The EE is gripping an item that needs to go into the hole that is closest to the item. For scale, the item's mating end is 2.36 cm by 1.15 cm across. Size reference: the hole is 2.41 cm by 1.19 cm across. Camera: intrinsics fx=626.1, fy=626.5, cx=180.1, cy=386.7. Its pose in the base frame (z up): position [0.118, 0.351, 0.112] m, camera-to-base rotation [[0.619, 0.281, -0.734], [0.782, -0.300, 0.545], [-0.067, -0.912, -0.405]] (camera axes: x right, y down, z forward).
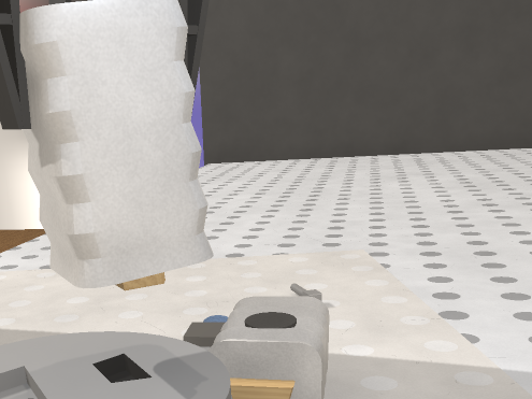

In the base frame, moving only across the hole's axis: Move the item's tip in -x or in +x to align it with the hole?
-x

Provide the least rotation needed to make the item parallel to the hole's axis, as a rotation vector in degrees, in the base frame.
[-4, 1, 0]

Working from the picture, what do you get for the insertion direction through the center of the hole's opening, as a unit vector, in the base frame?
[0.00, 0.00, -1.00]

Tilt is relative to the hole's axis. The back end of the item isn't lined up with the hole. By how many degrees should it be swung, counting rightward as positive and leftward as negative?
+4°

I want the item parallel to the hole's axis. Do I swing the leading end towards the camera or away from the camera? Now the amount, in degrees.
Towards, 1°

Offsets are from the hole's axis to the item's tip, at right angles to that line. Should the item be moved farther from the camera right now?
No

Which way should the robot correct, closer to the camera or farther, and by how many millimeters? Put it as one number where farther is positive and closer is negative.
-2.0 mm

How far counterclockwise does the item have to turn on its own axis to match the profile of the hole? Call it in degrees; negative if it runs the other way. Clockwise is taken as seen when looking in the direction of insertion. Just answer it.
0
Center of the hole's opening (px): x=119, y=368
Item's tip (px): x=132, y=280
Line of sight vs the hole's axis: 68°
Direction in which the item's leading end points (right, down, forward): [0.13, 0.89, 0.43]
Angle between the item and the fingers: 7°
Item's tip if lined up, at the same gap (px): x=109, y=284
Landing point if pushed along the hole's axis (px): x=140, y=364
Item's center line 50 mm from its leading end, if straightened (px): x=113, y=93
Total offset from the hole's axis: 6.9 mm
